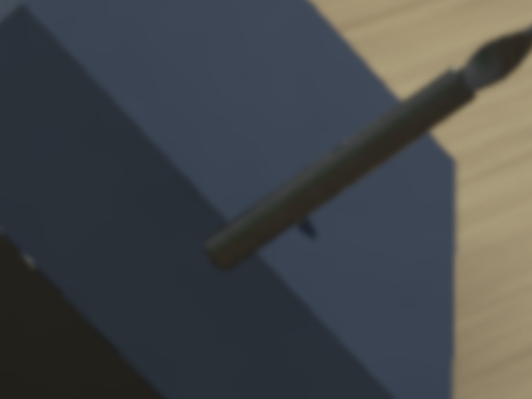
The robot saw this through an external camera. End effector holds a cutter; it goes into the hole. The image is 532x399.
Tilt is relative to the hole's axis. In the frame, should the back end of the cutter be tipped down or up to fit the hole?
up
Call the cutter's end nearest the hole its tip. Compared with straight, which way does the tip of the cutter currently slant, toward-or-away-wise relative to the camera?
Toward the camera
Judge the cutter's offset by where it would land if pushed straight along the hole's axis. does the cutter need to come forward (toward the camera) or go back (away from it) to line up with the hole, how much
back, 25.5 mm
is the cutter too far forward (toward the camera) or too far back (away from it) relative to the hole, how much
too far forward, 25.5 mm
